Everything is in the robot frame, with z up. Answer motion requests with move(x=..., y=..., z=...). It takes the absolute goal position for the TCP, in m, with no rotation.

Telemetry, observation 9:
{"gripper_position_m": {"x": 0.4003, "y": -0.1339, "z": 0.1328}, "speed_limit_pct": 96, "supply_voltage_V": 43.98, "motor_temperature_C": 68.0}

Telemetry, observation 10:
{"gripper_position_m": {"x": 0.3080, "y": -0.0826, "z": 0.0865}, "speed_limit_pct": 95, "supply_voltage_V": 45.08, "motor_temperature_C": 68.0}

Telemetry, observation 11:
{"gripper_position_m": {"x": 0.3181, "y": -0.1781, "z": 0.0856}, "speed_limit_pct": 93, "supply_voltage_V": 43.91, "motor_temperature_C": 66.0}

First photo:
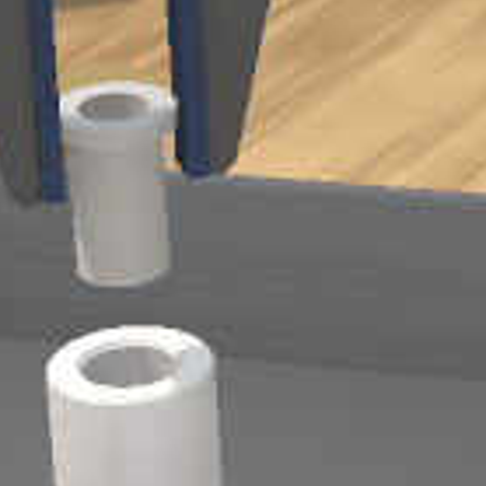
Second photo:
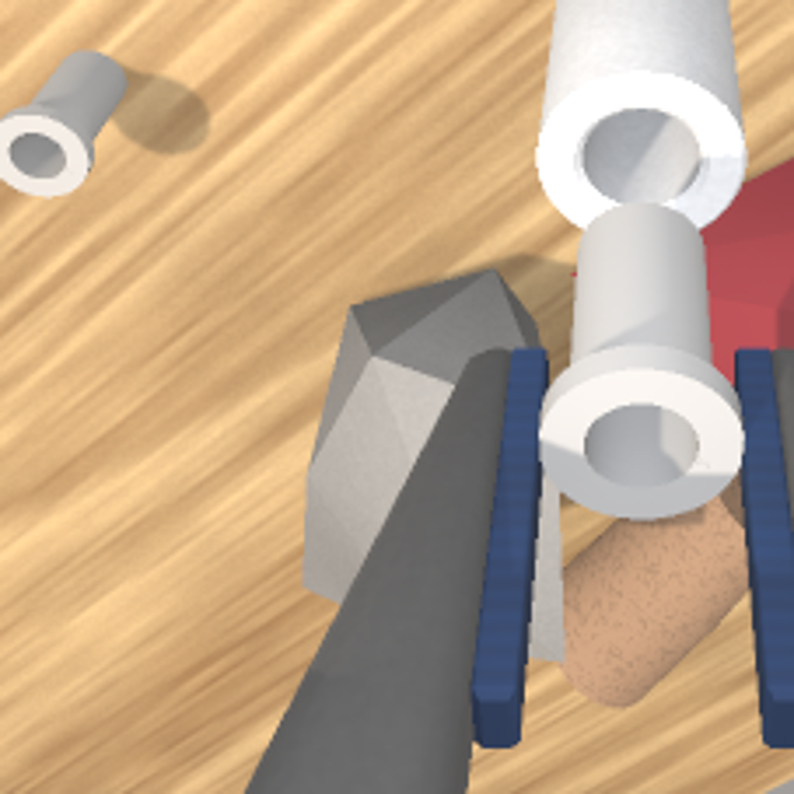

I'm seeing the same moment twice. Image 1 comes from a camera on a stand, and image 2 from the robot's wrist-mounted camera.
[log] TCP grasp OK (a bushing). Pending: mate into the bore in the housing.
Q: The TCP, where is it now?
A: {"x": 0.3181, "y": -0.1781, "z": 0.0856}
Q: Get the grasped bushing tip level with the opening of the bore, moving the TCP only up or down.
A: move(x=0.3181, y=-0.1781, z=0.0748)
